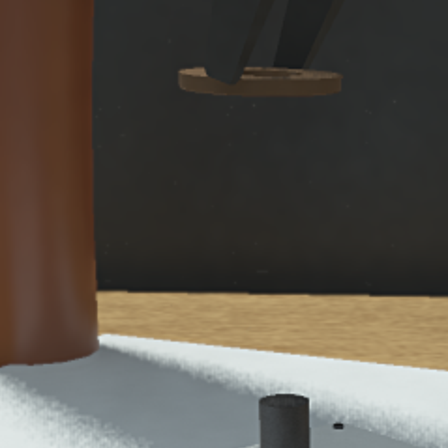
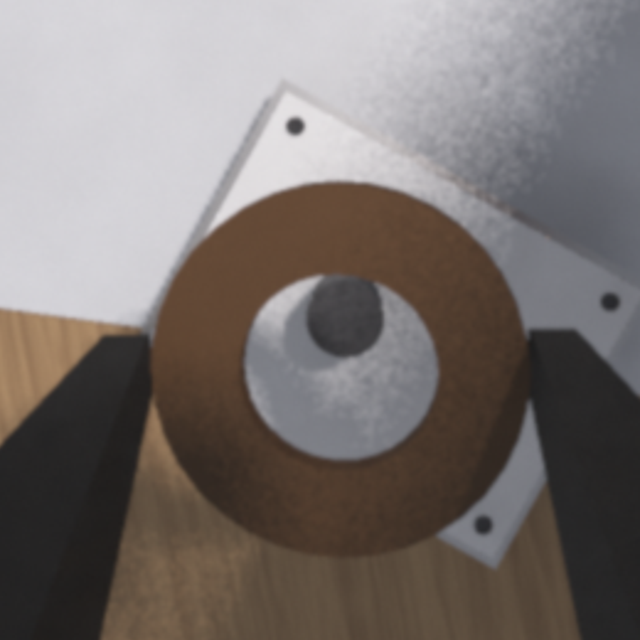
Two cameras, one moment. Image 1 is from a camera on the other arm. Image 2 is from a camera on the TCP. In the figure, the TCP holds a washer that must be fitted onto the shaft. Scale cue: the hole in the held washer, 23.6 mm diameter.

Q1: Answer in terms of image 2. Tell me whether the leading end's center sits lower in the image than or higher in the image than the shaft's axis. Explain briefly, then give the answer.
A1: Leading end at (341, 365), shaft at (345, 318)
Gap along the axis ≈ 90.6 mm
Pushed straight on, it lands at (345, 289)
Its miss has a component of 29.0 px up in the image
Scale that way ≈ 5.14 px/mm
Offset = 29.0 / 5.14 = 5.6 mm
Answer: Higher
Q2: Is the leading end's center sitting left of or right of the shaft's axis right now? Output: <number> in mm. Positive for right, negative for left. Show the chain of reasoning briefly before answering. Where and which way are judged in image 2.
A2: Leading end at (341, 365), shaft at (345, 318)
Gap along the axis ≈ 90.6 mm
Pushed straight on, it lands at (345, 289)
Its miss has a component of 0.2 px right
Scale that way ≈ 5.15 px/mm
Offset = 0.2 / 5.15 = 0.0 mm
Answer: 0.0
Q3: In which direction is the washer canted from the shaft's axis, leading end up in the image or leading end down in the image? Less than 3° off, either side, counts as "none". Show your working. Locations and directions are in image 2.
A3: Leading end at (341, 365)
10 mm back along its center line: (333, 385)
If it were straight, that would be at (340, 379)
The difference has a component of 6.5 px down in the image
At about 8.77 px/mm, that's 6.5 / 8.77 = 0.7 mm
Its tail end leans asin(0.7 / 10) = 4° that way, so its leading end points up in the image
Answer: Up
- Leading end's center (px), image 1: (260, 88)
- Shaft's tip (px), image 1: (284, 400)
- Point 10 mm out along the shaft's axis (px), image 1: (283, 368)
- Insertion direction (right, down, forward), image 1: [0.02, 0.97, 0.25]
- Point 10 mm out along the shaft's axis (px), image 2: (344, 325)
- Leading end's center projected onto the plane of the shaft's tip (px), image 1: (266, 399)
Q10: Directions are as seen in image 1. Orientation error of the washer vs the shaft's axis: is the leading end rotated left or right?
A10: Left
